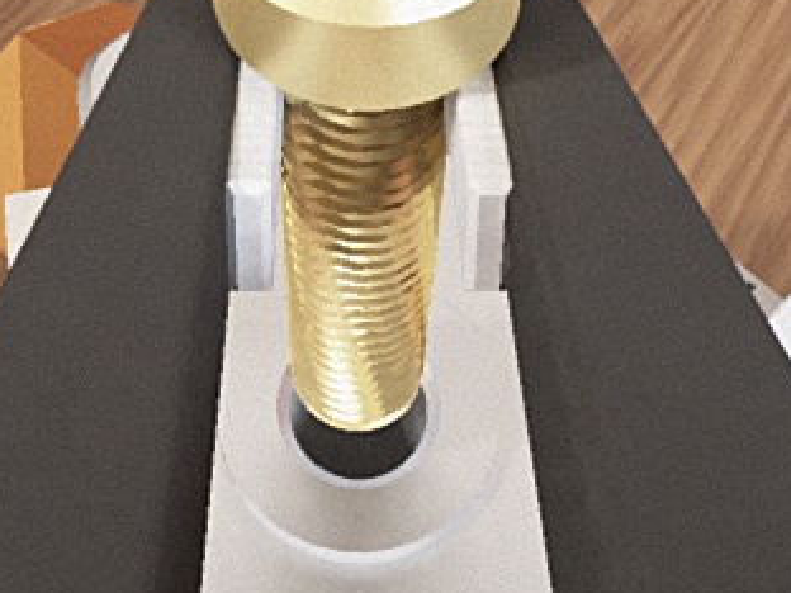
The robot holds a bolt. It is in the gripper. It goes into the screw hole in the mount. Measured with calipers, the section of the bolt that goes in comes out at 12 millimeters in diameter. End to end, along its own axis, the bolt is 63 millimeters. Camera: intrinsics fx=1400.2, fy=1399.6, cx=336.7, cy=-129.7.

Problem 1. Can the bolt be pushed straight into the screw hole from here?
Yes. It's lined up and straight, so slide it straight in.

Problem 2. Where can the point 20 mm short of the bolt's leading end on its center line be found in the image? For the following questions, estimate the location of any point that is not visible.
(359, 254)

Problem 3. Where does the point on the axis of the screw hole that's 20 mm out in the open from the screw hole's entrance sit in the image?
(361, 302)

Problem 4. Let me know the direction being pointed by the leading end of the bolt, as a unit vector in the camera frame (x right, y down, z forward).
[0.00, 0.69, 0.72]

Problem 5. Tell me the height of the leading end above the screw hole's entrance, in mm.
8.2

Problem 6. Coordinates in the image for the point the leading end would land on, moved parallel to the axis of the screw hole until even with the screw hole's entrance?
(356, 405)

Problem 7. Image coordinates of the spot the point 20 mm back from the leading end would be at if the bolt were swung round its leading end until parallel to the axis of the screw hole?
(359, 254)

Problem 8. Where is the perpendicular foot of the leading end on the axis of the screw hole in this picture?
(359, 365)
